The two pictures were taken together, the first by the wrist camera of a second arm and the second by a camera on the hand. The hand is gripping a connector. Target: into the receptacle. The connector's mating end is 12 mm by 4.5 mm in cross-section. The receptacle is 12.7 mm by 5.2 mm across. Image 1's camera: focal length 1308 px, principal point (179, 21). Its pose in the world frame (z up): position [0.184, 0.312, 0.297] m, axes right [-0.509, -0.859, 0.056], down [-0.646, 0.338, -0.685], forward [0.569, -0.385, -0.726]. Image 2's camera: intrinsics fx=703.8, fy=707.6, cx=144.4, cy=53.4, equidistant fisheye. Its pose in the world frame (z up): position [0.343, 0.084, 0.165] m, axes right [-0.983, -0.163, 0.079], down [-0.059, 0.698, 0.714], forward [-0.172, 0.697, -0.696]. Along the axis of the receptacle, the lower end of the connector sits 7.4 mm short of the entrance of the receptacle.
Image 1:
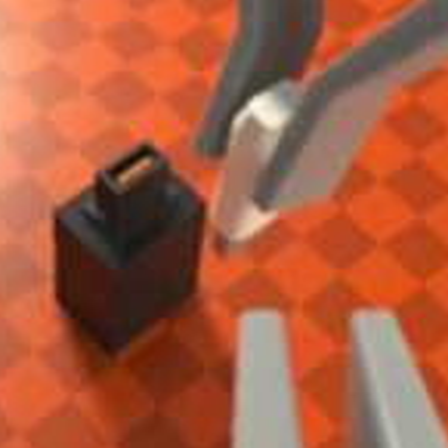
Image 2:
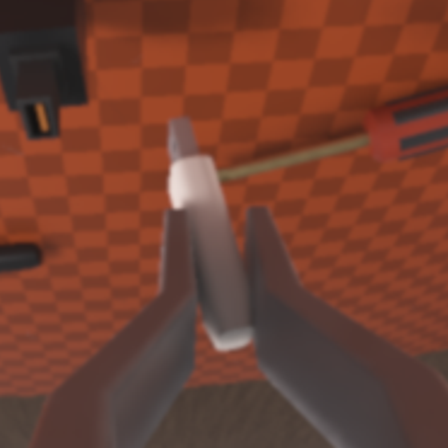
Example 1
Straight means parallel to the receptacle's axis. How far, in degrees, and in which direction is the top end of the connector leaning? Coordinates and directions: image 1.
4° to the right
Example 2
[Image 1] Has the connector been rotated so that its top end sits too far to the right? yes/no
yes
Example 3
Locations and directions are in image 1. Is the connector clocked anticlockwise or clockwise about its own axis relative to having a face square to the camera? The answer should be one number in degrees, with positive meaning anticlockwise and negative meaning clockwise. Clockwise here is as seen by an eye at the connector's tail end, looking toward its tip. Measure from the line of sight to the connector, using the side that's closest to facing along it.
-33
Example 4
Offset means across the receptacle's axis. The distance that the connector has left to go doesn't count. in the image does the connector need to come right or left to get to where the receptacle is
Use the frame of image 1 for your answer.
left
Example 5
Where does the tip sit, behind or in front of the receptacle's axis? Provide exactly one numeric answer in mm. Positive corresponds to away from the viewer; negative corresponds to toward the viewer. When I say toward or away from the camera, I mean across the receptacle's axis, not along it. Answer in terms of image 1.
-22.4
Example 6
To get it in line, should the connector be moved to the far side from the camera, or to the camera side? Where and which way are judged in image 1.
To the far side from the camera, 22.4 mm.
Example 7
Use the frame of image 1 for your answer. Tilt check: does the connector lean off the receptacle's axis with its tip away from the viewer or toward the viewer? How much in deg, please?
away, 5°
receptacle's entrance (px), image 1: (132, 165)
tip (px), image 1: (237, 239)
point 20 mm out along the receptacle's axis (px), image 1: (135, 109)
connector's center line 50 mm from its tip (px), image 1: (278, 108)
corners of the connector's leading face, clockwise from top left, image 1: (209, 246), (251, 217), (265, 232), (223, 262)
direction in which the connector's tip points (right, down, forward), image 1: [-0.12, 0.61, 0.79]
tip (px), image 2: (178, 132)
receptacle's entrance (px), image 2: (38, 120)
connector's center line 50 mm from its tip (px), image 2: (232, 329)
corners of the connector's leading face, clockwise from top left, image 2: (169, 118), (188, 115), (186, 146), (168, 149)
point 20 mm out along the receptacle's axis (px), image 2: (37, 189)
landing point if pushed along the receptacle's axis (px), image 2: (175, 108)
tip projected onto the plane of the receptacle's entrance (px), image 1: (234, 258)
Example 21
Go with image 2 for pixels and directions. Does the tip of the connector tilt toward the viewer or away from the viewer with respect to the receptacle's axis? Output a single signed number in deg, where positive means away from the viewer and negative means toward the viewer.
-1
